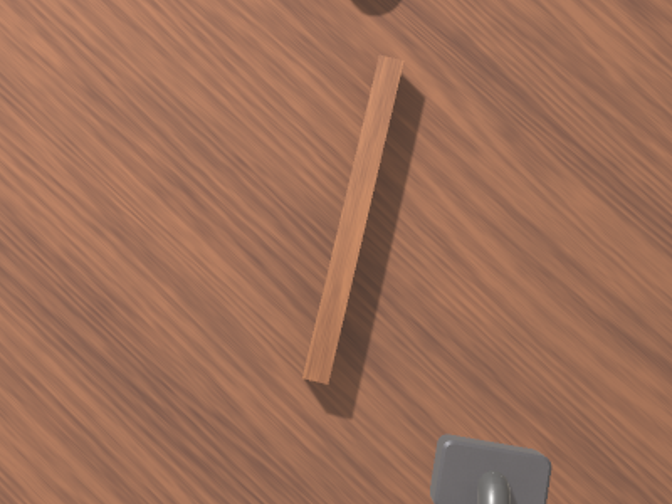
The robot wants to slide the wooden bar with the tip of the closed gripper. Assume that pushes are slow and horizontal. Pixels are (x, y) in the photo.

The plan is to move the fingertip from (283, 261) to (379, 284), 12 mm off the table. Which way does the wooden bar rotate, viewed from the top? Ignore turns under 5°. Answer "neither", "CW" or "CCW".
CCW
